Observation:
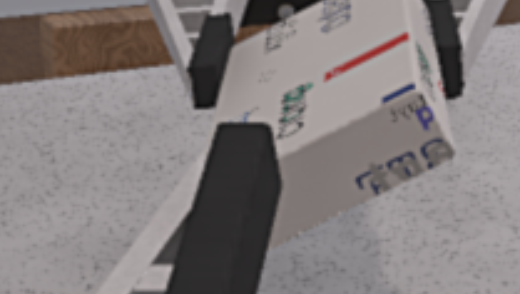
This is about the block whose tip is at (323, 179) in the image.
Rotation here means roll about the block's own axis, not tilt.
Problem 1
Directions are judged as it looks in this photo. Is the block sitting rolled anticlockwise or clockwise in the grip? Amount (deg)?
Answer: anticlockwise, 23°
